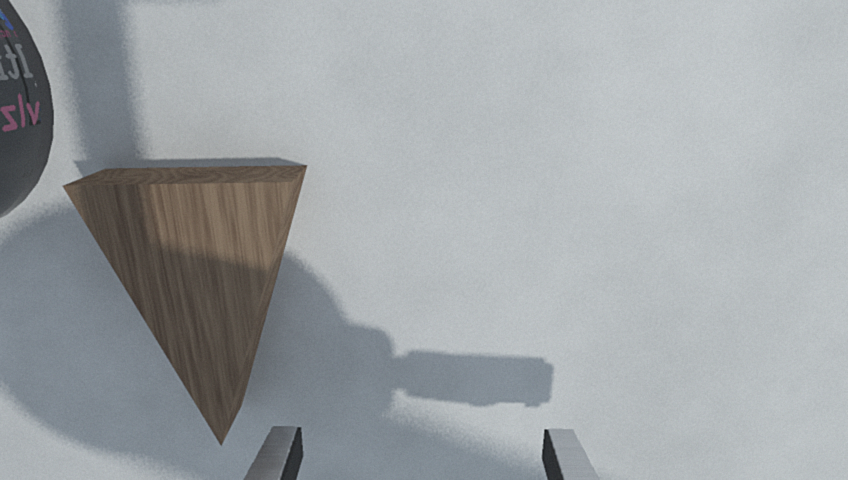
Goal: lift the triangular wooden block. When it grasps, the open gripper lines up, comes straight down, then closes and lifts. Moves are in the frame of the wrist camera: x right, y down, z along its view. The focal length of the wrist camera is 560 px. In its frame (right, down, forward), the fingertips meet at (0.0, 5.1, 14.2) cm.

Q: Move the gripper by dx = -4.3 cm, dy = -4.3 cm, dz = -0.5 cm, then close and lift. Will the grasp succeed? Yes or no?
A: Yes

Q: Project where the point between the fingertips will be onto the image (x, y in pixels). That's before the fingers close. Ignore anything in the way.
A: (247, 275)

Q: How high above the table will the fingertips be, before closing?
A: 1.1 cm
